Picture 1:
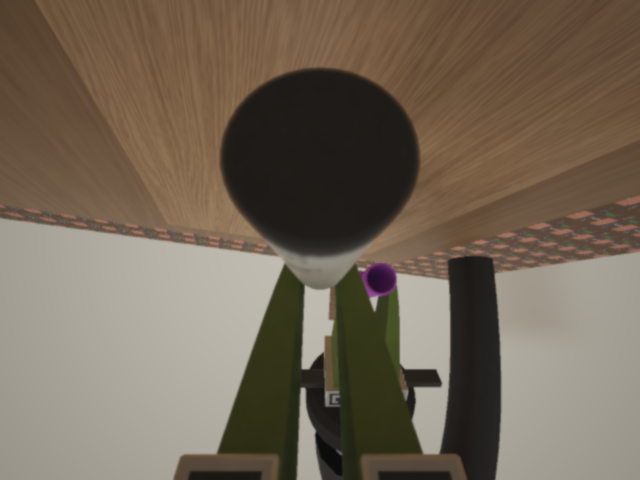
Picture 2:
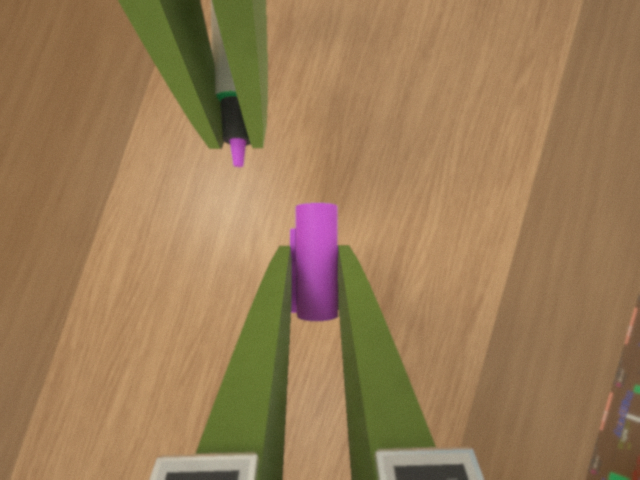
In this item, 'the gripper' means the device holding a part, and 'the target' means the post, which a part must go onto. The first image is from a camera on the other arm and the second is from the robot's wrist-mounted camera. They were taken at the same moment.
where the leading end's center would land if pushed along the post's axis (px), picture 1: (388, 275)
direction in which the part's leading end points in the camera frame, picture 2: [-0.01, -1.00, 0.01]
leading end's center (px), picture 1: (380, 278)
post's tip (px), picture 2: (238, 166)
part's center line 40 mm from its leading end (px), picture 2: (317, 301)
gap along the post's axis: 17.9 mm

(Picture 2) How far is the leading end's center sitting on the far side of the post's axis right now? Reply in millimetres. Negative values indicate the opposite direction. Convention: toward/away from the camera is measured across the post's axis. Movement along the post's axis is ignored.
-5.7

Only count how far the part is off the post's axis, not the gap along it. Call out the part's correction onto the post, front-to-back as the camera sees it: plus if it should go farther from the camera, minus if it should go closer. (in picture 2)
+5.7 mm

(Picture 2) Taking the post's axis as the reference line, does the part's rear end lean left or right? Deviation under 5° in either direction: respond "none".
none

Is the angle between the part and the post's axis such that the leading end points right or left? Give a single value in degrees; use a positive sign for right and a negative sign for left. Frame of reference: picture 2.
+1
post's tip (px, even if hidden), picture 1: (319, 272)
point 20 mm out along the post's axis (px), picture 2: (239, 212)
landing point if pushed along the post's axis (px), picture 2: (315, 163)
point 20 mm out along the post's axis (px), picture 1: (319, 276)

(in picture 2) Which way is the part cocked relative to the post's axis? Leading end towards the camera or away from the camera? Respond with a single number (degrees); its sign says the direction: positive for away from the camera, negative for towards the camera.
+1
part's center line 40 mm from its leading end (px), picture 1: (367, 284)
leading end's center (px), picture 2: (316, 206)

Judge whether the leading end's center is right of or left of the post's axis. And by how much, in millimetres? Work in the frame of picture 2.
right, 32.3 mm

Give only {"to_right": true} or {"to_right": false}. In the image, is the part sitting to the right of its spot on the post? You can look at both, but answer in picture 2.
{"to_right": true}
